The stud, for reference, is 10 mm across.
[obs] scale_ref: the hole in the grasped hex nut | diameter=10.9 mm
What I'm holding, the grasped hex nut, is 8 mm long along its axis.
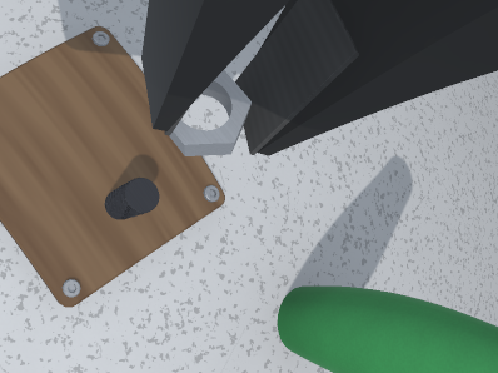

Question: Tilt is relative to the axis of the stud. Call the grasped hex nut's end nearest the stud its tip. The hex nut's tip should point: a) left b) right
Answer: a
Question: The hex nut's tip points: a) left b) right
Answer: b
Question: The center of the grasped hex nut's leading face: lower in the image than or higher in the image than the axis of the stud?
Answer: Higher
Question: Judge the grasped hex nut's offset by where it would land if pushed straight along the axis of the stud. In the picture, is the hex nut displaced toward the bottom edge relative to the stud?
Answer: No
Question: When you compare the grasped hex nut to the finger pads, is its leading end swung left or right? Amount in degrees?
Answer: 25° right
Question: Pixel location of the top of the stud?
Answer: (143, 194)
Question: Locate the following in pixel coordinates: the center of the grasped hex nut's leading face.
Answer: (202, 118)
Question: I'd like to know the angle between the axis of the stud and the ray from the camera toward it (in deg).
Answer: 22
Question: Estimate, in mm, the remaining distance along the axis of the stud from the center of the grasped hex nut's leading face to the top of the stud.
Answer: 34.8 mm
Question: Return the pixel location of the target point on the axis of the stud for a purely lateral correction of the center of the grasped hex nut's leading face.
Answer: (201, 170)
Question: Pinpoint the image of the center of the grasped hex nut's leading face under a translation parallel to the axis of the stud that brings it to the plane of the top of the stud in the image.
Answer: (145, 155)
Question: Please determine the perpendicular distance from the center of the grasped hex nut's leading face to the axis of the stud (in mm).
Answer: 11.2
